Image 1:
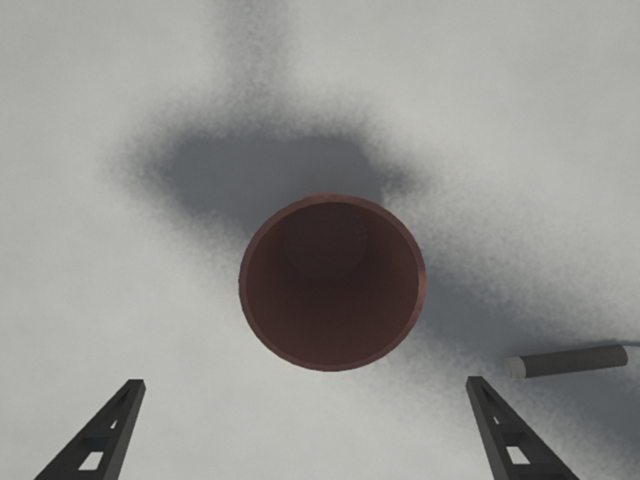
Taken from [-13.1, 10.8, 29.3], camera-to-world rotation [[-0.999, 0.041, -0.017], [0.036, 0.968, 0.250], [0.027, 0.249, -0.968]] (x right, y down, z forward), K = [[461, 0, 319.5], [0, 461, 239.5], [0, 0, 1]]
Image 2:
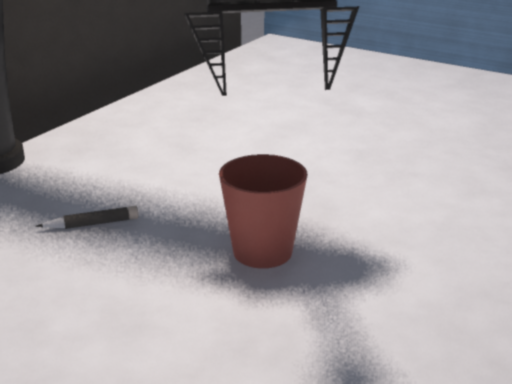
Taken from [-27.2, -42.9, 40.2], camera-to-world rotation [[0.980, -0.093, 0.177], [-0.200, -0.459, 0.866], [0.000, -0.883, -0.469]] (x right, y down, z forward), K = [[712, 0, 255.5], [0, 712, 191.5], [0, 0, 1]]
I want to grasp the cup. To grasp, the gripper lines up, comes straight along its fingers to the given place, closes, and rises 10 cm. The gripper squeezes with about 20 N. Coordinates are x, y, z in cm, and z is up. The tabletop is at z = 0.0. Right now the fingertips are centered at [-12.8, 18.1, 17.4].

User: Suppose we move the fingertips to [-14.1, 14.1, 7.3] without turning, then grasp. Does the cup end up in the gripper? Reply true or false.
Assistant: false

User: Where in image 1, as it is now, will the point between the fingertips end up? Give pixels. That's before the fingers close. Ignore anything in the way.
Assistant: [330, 191]

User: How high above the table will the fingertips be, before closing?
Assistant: 7.3 cm

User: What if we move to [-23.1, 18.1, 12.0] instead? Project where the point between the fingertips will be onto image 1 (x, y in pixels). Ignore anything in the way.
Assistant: [559, 297]

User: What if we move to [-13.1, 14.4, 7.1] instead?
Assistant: [309, 197]
